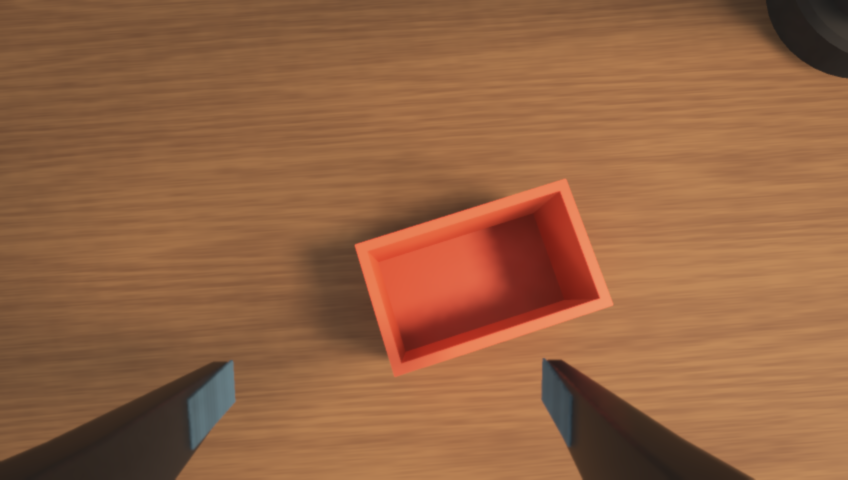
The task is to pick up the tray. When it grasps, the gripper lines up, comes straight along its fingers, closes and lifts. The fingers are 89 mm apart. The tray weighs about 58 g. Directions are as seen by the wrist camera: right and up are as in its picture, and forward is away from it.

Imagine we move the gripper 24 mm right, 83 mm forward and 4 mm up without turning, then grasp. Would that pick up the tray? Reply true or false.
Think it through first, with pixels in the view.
Open fingertips: [359, 318] and [547, 317]
Their height above the table: 13 mm
Way in: a finger hits the tray at [561, 317].
Answer: false
